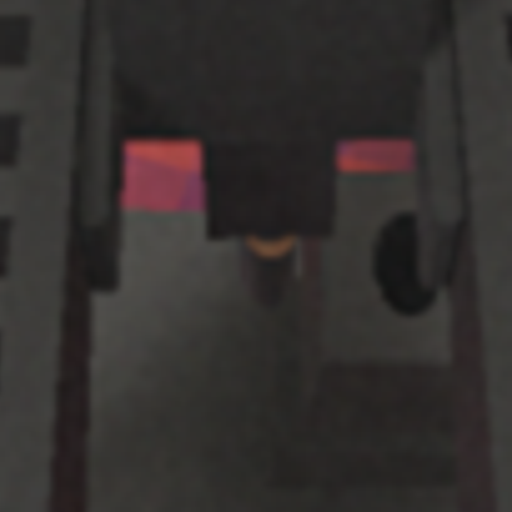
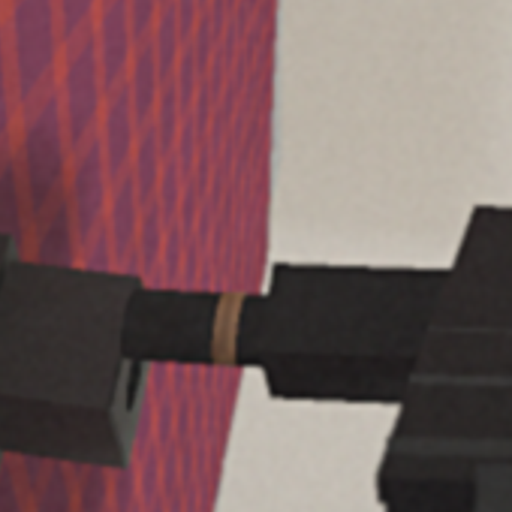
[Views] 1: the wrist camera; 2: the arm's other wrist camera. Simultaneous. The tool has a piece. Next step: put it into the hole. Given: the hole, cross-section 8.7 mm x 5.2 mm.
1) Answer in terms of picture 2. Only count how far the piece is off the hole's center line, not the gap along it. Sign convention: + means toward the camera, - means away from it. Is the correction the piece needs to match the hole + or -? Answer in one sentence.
The correction is -.
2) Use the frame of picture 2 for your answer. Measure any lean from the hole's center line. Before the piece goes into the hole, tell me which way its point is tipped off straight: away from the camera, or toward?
Away
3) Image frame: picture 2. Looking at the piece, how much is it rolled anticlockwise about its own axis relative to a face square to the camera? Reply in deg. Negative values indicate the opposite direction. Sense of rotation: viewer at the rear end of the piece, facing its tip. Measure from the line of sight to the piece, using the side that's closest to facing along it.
-34
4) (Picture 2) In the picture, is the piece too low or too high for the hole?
It's too high in the picture.
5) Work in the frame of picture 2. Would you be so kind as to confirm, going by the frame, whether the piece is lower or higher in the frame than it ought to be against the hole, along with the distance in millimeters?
Higher, 5.1 mm
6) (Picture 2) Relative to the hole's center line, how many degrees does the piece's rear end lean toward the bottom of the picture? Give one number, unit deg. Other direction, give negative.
-3
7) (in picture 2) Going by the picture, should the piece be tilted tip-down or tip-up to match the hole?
tip-up
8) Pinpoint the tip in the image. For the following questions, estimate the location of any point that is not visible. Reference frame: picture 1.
(270, 260)
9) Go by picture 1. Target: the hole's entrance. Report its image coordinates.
(407, 263)
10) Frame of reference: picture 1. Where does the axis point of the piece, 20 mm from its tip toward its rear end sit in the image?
(269, 132)
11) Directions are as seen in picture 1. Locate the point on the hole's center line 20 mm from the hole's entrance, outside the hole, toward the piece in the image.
(455, 137)
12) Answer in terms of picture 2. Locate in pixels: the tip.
(130, 323)
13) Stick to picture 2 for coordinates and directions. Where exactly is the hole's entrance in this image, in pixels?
(135, 374)
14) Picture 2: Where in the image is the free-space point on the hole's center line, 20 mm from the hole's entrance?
(318, 395)
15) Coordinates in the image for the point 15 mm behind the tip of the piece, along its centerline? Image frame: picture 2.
(277, 331)
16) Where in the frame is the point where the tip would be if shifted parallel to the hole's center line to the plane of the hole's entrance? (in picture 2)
(120, 322)
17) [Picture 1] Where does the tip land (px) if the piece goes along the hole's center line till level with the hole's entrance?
(269, 266)
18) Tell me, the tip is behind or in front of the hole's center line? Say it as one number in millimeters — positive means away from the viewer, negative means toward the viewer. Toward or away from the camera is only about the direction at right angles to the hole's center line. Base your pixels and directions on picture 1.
-3.7
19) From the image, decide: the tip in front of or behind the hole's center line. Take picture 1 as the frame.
In front
